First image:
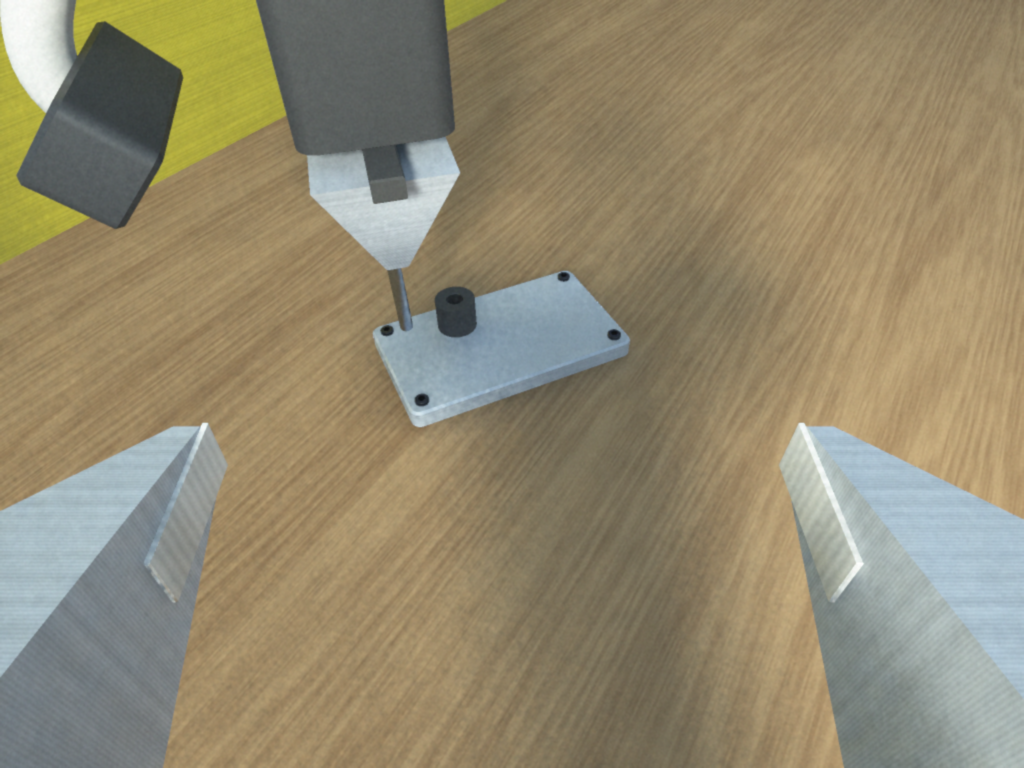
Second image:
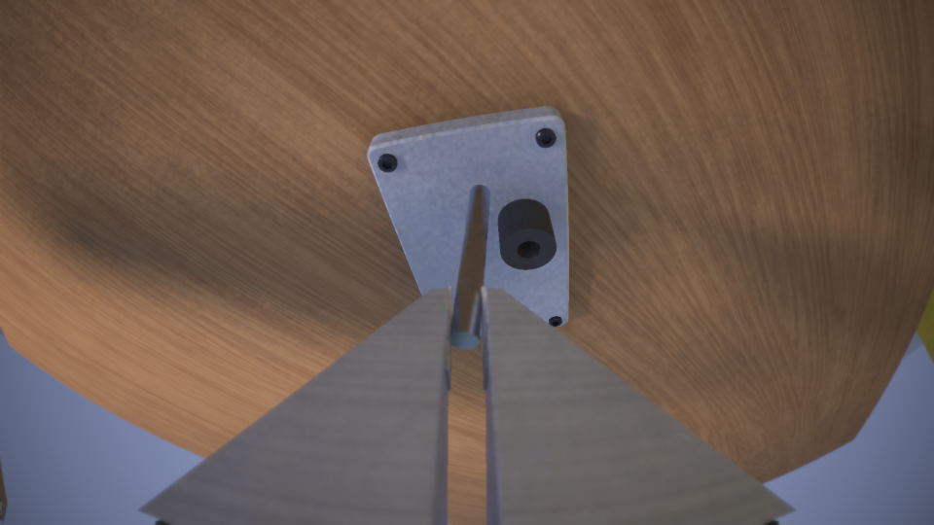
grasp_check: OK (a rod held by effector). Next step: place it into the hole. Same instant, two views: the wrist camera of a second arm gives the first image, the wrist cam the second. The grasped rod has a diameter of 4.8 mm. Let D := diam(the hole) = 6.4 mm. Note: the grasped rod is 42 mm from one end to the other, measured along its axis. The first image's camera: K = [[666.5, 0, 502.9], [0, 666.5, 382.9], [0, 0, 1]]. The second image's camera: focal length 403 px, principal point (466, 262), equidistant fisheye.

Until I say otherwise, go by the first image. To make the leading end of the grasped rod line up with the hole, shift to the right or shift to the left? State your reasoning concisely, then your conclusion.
Tip at (406, 326), hole at (454, 298)
Gap along the axis ≈ 2.0 mm
Pushed straight in, it lands at (407, 330)
Its miss has a component of 51.1 px to the left
Scale that way ≈ 2.66 px/mm
Offset = 51.1 / 2.66 = 19.2 mm
Answer: right
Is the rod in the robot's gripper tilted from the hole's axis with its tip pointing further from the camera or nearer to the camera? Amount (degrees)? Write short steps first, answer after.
If it were straight, the rod would be seen about 50° from end-on
It's seen about 45° from end-on
Its rear end leans 50 - 45 = 5° nearer to the camera, so its tip points further from the camera
Answer: further, 5 degrees
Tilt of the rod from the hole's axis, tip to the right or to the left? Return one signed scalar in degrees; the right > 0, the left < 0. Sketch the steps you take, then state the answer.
Tip at (406, 326)
20 mm back along its center line: (397, 285)
If it were straight, that would be at (398, 282)
The difference has a component of 1.3 px to the left
At about 2.93 px/mm, that's 1.3 / 2.93 = 0.4 mm
Its rear end leans asin(0.4 / 20) = 1° that way, so its tip points to the right
Answer: 1
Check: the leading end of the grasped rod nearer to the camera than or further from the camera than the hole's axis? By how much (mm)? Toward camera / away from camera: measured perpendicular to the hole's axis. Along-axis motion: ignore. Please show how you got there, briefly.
The first image: tip at (406, 326), hole at (454, 298)
The second image: tip at (480, 193), hole at (528, 250)
Let g be the gap along the axis, d the offset away from the first image's camera, and s the offset to the right in the first image
s ≈ -19.2 mm
In the first image it looks -8.3 mm out along the axis: 0.79 g + 0.62 d + 0.03 s = -8.3
In the second image it looks -9.0 mm across the axis (right is positive): 0.96 d - 0.29 s = -9.0
Solving: g = 2.1 mm, d = -15.2 mm
Answer: nearer, 15.2 mm
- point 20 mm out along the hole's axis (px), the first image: (450, 255)
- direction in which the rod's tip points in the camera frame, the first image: [0.04, 0.63, 0.77]
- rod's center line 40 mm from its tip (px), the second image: (465, 332)
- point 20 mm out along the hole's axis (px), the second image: (537, 308)
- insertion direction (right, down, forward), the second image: [0.00, -0.71, 0.70]
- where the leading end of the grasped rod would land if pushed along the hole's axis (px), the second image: (479, 188)
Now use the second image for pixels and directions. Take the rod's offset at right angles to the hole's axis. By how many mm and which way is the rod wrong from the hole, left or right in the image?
10.5 mm left
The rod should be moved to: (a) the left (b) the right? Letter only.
b
